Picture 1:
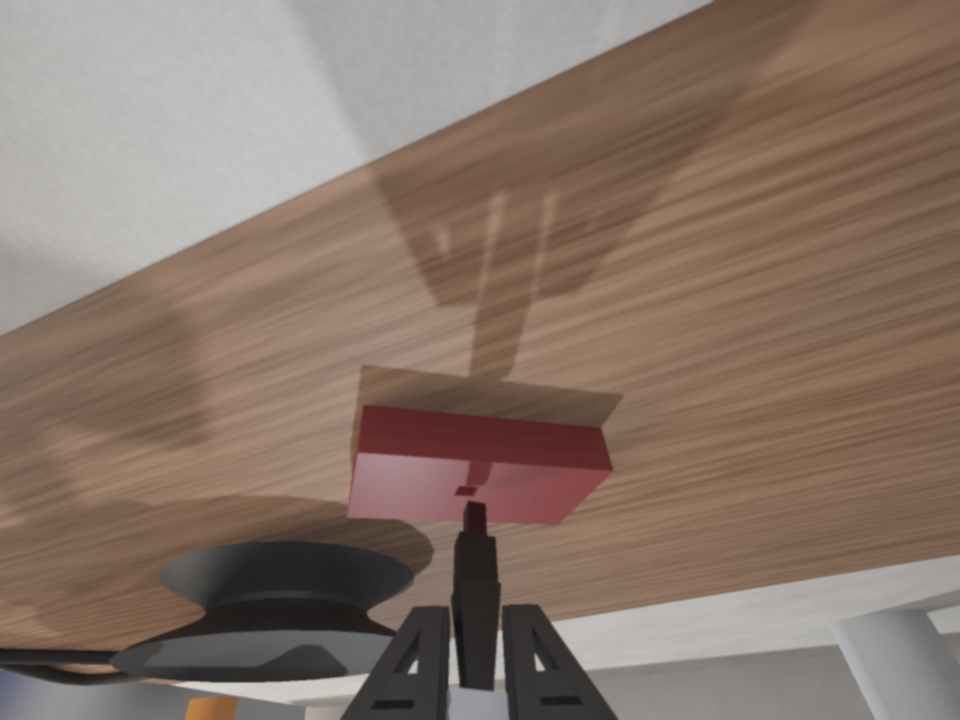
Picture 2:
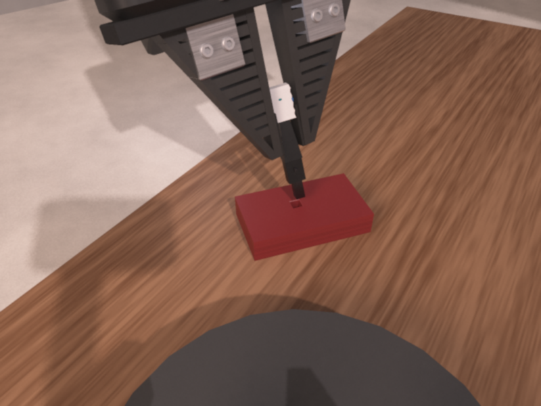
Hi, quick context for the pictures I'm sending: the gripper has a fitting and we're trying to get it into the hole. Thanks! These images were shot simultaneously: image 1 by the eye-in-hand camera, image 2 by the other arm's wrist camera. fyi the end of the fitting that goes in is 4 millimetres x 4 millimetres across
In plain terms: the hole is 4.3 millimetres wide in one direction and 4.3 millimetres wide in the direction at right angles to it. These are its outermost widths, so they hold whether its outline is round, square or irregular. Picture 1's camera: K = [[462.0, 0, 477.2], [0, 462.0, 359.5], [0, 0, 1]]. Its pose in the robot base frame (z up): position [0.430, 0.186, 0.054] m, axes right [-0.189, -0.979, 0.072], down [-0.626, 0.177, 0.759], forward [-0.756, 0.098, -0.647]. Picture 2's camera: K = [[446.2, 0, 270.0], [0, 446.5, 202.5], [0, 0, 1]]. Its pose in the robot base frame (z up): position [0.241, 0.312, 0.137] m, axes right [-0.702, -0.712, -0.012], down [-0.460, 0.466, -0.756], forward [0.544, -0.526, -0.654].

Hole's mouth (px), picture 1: (466, 491)
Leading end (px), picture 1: (474, 507)
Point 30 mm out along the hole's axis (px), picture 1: (476, 654)
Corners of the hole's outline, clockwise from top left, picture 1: (459, 486), (479, 487), (473, 496), (454, 495)
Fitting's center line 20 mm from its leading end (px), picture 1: (475, 600)
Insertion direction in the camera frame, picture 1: [-0.07, -0.76, 0.65]
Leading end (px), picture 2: (299, 196)
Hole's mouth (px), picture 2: (296, 203)
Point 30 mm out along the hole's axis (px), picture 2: (298, 144)
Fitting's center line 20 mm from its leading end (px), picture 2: (290, 153)
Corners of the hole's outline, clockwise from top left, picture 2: (289, 201), (299, 199), (302, 205), (293, 207)
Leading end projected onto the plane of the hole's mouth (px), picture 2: (299, 202)
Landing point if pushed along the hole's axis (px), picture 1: (473, 491)

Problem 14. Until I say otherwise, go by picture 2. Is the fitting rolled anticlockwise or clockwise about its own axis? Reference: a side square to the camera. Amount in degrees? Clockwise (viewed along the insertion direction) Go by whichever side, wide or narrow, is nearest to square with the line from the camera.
Can't tell exactly from this view: probably between 7 deg anticlockwise and 46 deg anticlockwise. I'd look again from closer, or from another side.

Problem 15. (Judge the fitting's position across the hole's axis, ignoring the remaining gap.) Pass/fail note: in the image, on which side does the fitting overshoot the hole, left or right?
Right

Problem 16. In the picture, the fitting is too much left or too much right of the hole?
Too much right

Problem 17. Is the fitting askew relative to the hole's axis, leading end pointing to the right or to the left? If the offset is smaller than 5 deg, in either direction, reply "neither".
Right

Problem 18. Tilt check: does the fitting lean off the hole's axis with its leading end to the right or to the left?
Right

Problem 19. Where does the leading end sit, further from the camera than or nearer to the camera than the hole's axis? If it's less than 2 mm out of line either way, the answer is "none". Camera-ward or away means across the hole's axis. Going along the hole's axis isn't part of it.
none

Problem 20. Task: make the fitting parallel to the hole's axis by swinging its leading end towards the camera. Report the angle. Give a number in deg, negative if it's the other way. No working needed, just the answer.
-12

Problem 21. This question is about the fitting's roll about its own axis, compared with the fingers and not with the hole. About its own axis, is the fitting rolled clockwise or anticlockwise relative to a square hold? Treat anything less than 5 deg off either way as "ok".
Clockwise

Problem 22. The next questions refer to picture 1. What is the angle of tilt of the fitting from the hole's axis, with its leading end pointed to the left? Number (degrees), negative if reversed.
-3
